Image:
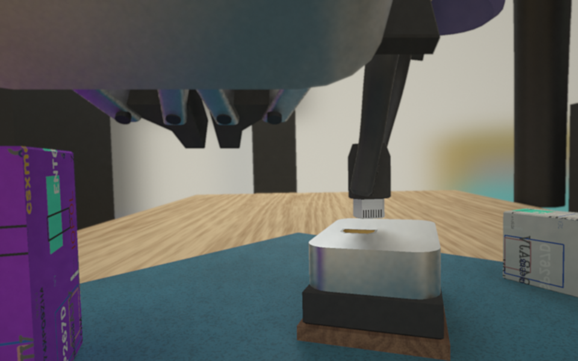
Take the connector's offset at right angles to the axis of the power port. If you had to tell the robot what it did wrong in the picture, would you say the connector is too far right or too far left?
I'd say it's too far right.
